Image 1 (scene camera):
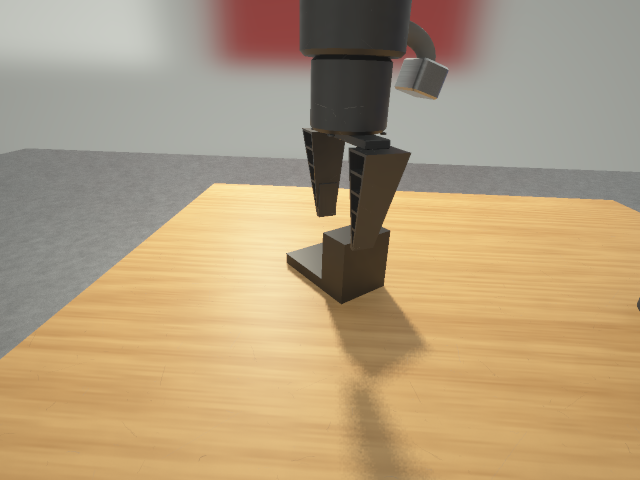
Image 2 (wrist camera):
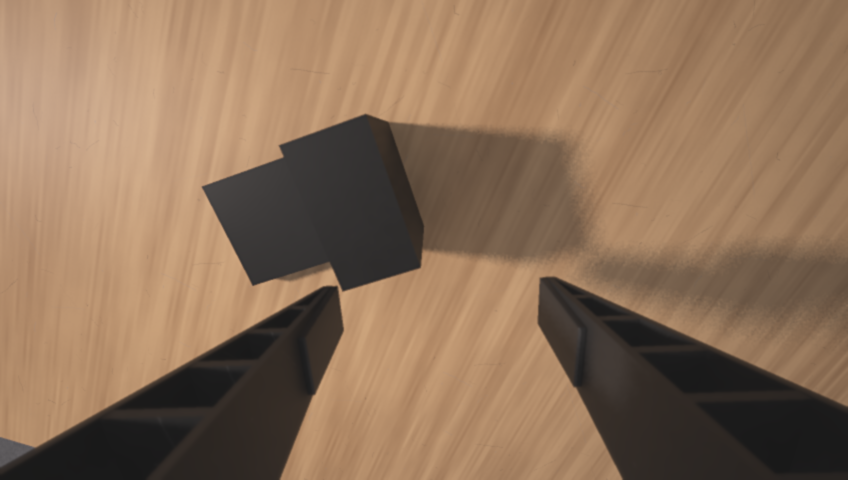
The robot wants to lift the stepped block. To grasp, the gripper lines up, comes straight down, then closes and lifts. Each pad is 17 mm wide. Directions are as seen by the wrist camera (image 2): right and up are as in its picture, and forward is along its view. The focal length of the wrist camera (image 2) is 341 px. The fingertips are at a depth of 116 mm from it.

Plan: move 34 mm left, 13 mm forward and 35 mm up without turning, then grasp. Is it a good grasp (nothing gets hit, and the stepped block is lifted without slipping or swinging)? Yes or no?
Yes

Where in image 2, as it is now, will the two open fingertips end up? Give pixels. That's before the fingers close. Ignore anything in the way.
[260, 210] and [436, 202]
